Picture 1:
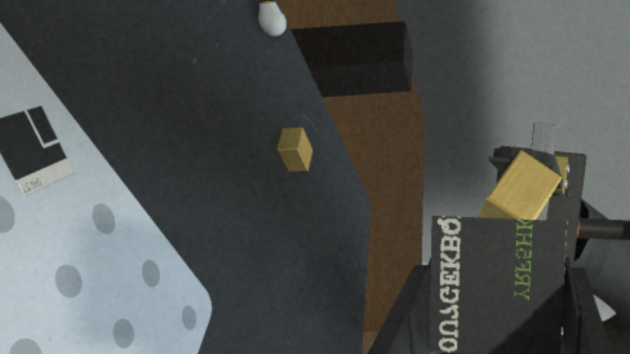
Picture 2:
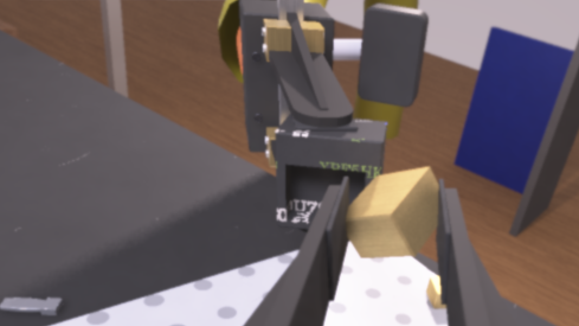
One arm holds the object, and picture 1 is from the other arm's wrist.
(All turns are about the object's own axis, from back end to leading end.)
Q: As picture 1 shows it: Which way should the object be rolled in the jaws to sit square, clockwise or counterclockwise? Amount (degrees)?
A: 30° counterclockwise
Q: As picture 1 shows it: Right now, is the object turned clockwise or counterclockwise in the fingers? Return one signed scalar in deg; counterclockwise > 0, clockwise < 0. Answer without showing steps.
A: -30
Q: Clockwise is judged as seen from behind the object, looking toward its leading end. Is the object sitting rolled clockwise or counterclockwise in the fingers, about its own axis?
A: Counterclockwise
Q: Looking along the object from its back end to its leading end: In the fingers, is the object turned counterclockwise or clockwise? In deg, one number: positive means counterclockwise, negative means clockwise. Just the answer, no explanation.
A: 30
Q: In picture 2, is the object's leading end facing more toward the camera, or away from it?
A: Away
